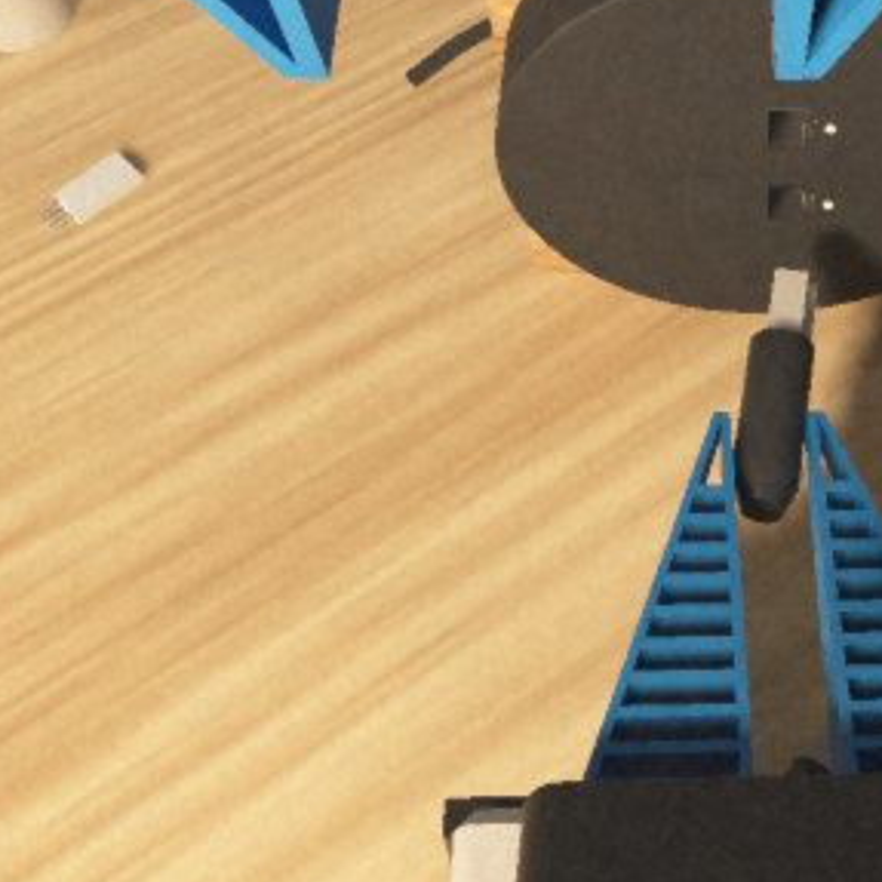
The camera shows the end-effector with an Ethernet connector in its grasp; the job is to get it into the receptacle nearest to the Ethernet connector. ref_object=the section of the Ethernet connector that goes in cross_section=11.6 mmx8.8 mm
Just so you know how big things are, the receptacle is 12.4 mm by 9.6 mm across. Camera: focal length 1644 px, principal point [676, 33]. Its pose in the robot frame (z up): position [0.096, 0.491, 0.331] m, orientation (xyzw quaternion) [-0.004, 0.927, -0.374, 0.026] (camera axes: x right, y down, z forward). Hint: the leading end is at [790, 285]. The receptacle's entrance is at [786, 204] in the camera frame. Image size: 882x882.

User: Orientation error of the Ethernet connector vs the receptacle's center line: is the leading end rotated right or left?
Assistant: right
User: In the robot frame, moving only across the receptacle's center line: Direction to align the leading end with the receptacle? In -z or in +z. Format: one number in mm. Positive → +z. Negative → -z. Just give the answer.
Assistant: 2.4
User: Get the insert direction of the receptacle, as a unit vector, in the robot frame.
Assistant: [0.01, -1.00, 0.00]
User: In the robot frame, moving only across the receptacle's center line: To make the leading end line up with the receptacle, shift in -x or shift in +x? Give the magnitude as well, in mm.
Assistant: +x, 0.2 mm
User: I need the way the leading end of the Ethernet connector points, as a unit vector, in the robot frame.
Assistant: [-0.13, -0.99, 0.02]
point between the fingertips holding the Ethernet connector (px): [767, 421]
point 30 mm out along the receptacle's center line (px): [791, 325]
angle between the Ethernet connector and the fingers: 11°
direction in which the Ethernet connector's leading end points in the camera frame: [0.16, -0.73, 0.66]
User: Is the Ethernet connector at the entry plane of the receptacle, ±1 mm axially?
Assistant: no
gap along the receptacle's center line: 18.8 mm
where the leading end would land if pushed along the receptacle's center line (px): [787, 211]
